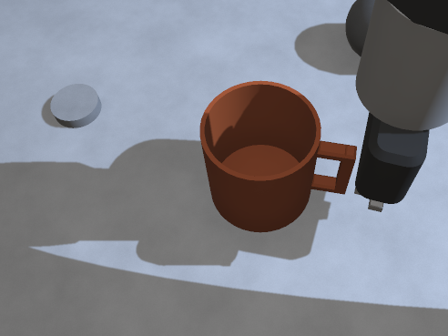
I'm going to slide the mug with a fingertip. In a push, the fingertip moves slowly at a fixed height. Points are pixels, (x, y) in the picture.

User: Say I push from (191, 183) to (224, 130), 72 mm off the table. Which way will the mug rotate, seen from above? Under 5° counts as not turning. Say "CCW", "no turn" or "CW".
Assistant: CW
